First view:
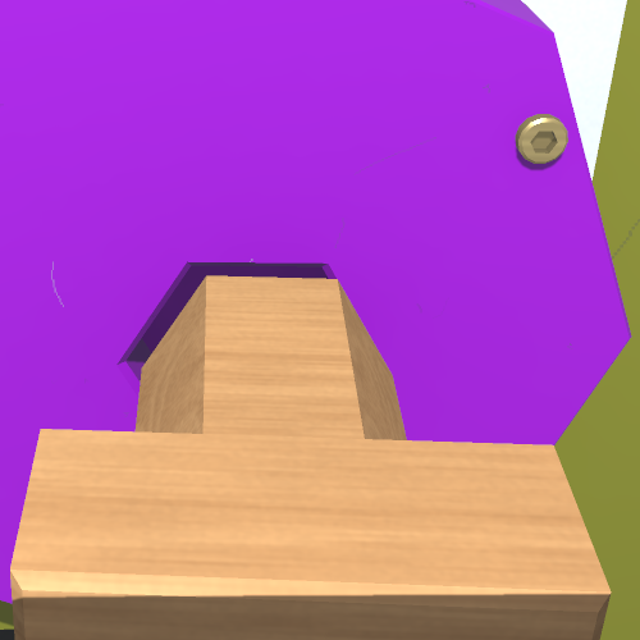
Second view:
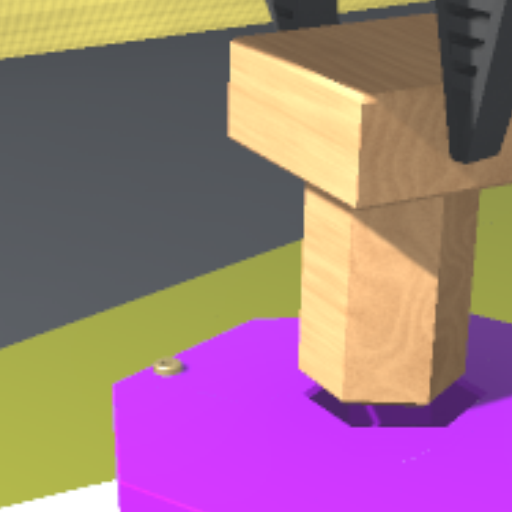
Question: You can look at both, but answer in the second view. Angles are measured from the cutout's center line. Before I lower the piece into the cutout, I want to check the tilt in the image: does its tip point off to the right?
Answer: No

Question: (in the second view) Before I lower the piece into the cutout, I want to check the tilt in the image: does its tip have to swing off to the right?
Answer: Yes

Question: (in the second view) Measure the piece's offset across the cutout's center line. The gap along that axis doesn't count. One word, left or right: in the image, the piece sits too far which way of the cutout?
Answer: left

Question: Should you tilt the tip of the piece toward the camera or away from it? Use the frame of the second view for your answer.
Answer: toward

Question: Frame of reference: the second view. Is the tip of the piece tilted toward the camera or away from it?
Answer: away

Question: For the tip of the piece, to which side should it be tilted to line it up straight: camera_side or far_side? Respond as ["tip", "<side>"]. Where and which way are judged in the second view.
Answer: ["tip", "camera_side"]
